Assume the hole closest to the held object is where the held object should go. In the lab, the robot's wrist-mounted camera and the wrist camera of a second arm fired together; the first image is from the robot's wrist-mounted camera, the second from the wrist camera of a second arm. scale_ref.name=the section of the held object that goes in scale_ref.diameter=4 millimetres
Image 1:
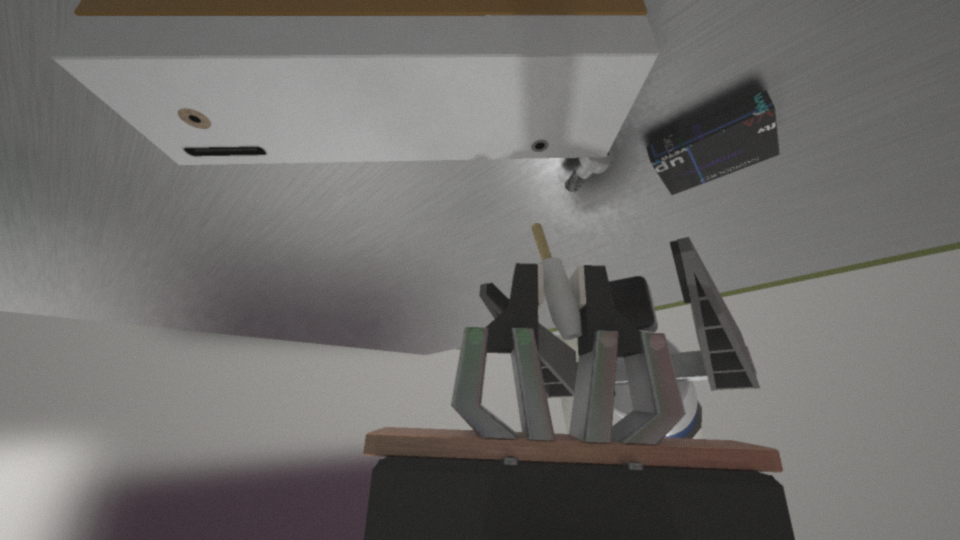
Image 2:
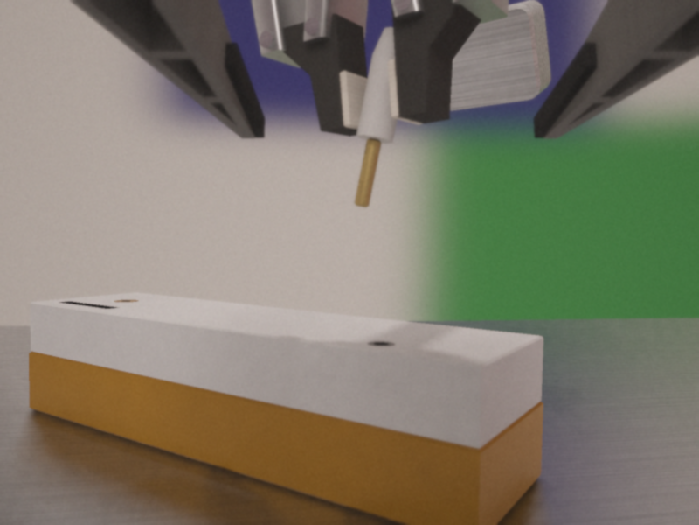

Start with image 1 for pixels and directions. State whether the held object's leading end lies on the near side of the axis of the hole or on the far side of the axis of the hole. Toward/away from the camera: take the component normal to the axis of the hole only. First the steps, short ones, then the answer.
Image 1: tip at (535, 225), hole at (539, 145)
Image 2: tip at (361, 206), hole at (381, 344)
Let g be the gap along the axis, d the offset away from image 1's camera, and s the offset to the right in image 1
s ≈ -5.7 mm
In image 1 it looks 28.9 mm out along the axis: 0.76 g + 0.65 d + 0.02 s = 28.9
In image 2 it looks 35.9 mm out along the axis: 0.98 g - 0.18 d - 0.05 s = 35.9
Solving: g = 36.7 mm, d = 1.8 mm
Answer: Far side
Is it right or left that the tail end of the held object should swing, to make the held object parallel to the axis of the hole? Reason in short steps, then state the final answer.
Tip at (535, 225)
30 mm back along its center line: (558, 293)
If it were straight, that would be at (544, 297)
The difference has a component of 14.4 px right
At about 2.83 px/mm, that's 14.4 / 2.83 = 5.1 mm
Its tail end leans asin(5.1 / 30) = 10° that way, so its tip points left
Answer: Left
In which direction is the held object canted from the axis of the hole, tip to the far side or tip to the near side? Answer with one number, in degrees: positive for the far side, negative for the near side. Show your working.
If it were straight, the held object would be seen about 61° from end-on
It's seen about 58° from end-on
Its tail end leans 61 - 58 = 3° to the near side, so its tip points to the far side
Answer: 3
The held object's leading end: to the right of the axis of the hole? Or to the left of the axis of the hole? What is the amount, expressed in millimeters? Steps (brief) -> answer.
Tip at (535, 225), hole at (539, 145)
Gap along the axis ≈ 36.5 mm
Pushed straight in, it lands at (527, 151)
Its miss has a component of 13.4 px left
Scale that way ≈ 2.36 px/mm
Offset = 13.4 / 2.36 = 5.7 mm
Answer: Left, 5.7 mm
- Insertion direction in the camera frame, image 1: [-0.05, -0.92, 0.38]
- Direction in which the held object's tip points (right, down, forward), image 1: [-0.20, -0.87, 0.46]
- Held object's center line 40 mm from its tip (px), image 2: (391, 55)
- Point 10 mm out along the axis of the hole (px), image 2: (381, 306)
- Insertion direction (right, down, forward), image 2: [-0.02, 1.00, 0.06]
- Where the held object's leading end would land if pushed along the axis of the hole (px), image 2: (358, 343)
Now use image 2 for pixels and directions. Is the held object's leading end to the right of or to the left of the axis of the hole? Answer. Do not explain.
Left
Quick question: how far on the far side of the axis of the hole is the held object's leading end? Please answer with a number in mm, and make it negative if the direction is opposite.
-0.2
